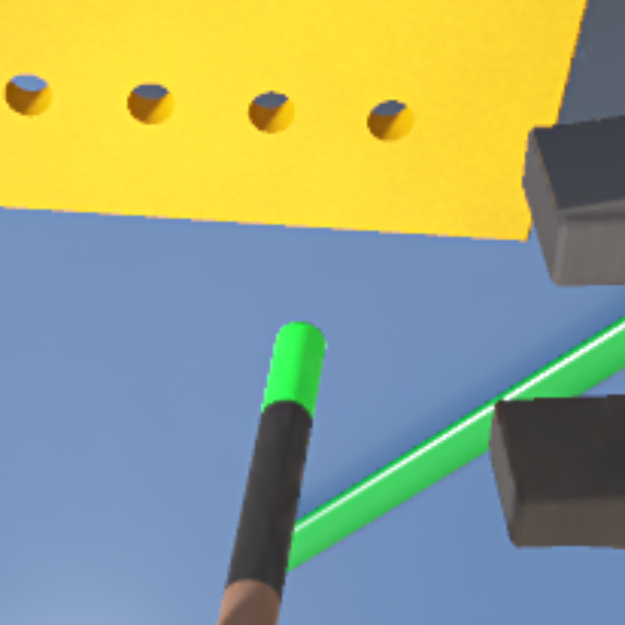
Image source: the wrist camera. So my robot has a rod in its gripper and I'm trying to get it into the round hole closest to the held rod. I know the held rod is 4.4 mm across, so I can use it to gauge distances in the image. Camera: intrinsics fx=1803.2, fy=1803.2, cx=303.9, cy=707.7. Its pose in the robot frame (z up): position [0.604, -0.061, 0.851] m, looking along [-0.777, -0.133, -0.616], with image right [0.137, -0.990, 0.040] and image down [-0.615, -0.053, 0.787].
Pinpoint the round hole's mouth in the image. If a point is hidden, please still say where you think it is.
x=271, y=112

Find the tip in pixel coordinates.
x=301, y=342

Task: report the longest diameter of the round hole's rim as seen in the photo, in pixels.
47

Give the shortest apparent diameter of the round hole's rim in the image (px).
41

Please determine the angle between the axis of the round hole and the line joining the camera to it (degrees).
34

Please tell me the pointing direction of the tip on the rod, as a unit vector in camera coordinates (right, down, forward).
[0.11, -0.71, 0.69]

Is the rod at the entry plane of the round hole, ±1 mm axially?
No

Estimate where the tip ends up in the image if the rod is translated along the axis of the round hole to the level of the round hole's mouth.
x=286, y=99

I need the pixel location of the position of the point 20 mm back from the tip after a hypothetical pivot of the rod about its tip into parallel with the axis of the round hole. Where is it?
x=310, y=504

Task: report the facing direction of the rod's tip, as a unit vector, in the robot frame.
[-0.09, -0.16, -0.98]

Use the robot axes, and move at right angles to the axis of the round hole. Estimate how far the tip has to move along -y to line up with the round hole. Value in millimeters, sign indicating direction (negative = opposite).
-1.3

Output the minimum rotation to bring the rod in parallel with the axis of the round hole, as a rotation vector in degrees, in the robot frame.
[9, -5, 0]

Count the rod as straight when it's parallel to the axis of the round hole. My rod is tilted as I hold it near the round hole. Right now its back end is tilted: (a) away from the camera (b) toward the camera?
b

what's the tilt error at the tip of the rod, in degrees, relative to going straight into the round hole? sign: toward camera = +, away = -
-7°

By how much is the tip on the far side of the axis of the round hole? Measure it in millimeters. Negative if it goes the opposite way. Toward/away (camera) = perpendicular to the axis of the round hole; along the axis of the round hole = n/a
-1.4

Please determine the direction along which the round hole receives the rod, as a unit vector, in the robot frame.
[0.00, 0.00, -1.00]

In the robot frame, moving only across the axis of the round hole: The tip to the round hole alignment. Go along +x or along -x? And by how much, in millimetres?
1.7 mm -x
